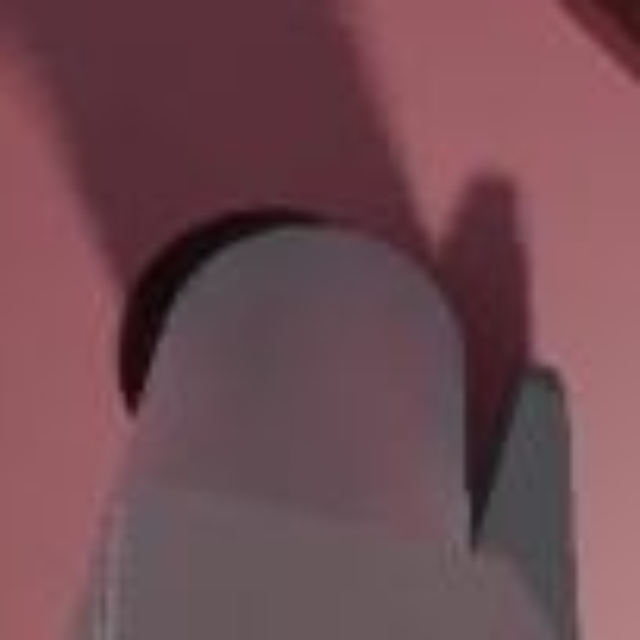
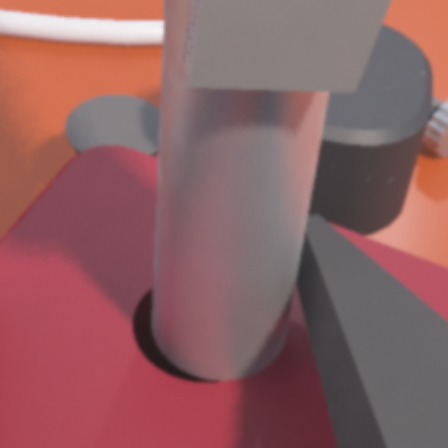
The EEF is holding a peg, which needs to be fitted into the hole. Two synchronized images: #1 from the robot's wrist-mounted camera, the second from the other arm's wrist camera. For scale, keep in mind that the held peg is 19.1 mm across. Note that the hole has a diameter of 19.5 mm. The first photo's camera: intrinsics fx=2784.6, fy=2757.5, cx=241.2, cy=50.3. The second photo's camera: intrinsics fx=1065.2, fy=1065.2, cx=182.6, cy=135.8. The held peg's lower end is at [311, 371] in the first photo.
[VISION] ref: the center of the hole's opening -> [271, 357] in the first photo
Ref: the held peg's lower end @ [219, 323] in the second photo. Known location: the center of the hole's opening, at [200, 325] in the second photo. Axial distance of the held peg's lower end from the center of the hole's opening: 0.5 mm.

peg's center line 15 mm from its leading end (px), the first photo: [297, 460]
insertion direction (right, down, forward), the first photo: [0.05, -0.21, 0.98]
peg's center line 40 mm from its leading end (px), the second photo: [241, 111]
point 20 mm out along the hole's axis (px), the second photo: [212, 227]
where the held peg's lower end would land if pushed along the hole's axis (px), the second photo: [218, 325]
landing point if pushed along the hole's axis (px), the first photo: [311, 368]
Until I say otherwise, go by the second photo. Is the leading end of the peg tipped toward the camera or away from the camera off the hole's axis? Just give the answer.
away
